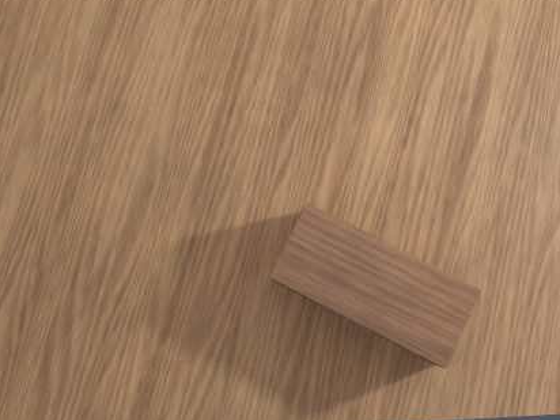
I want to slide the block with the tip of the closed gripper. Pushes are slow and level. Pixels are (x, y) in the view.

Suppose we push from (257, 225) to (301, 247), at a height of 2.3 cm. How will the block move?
It slides along with almost no turn.
